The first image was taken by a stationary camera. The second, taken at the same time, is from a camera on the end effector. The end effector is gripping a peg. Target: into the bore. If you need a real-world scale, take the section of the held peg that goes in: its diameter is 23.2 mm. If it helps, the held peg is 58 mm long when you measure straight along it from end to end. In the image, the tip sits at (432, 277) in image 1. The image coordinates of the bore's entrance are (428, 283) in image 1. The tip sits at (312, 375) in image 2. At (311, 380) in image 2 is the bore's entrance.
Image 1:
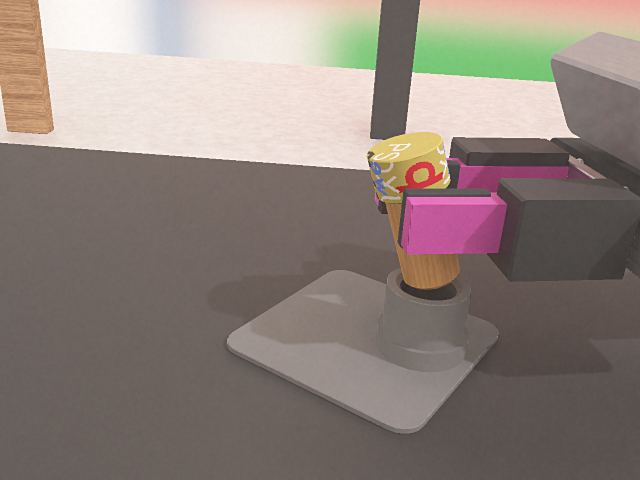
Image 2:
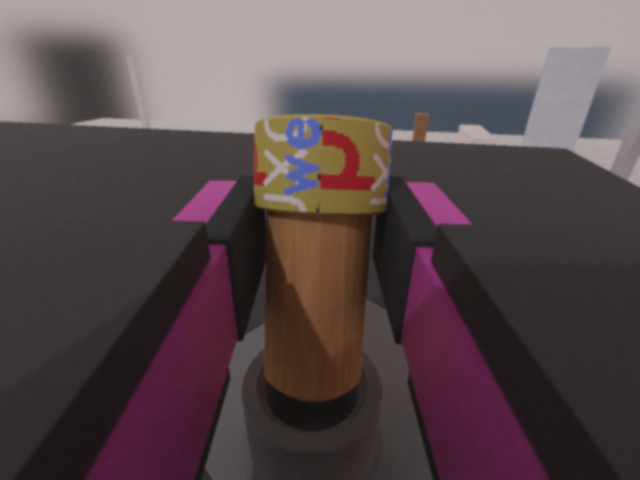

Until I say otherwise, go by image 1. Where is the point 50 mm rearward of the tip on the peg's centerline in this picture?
(408, 165)

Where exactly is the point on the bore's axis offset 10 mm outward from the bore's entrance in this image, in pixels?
(431, 262)

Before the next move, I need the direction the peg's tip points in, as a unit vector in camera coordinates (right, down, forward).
[0.26, 0.87, 0.42]

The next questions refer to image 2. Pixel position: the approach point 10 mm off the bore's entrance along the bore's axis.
(311, 351)

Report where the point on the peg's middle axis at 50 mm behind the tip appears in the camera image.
(321, 165)

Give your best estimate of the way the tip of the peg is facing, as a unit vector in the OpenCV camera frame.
[-0.04, 0.98, 0.17]

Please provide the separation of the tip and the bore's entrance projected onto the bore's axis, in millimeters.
3.0 mm

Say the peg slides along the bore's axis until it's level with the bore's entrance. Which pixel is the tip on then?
(312, 384)

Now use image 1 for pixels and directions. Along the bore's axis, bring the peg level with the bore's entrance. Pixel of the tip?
(431, 283)

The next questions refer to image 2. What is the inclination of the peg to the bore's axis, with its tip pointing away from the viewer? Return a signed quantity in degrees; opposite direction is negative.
-18

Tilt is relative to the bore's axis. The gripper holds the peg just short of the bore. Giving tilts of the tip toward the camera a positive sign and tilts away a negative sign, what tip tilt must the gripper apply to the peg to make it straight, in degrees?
-18°

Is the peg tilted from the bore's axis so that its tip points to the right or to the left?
Left

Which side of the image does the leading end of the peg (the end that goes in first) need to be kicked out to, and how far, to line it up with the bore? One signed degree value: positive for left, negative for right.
-2°

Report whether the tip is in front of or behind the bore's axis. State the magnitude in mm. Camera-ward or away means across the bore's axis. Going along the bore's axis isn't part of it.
In front, 1.1 mm

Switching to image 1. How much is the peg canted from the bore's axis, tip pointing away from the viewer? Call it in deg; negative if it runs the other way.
5

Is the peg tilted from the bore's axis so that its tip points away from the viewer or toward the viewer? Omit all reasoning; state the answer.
Away
